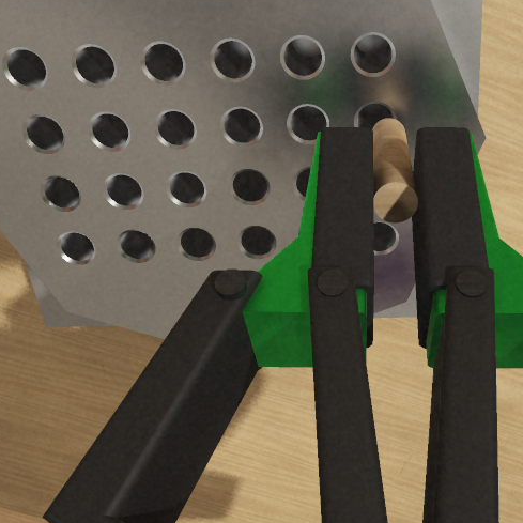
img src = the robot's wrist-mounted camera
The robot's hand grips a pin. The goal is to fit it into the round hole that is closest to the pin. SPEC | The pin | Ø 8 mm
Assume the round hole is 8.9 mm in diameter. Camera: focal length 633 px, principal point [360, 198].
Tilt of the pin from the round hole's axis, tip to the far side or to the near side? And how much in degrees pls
far side, 3 degrees
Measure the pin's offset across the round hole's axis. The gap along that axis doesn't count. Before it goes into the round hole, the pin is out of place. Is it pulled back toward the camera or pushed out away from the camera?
Pushed out
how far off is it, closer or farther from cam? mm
farther, 1.6 mm
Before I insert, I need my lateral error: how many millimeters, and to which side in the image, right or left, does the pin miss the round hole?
3.0 mm, right
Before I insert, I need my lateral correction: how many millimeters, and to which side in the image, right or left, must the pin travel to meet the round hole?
3.0 mm, left
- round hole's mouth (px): [375, 122]
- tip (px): [388, 134]
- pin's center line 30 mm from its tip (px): [393, 182]
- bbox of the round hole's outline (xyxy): [357, 104, 393, 139]
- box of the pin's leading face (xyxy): [371, 118, 405, 150]
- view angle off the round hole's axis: 20 degrees
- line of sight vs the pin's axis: 18 degrees
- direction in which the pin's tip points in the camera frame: [0.01, -0.40, 0.92]
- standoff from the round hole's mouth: 4.9 mm
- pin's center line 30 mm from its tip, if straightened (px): [393, 189]
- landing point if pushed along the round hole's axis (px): [388, 127]
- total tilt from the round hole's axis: 3 degrees
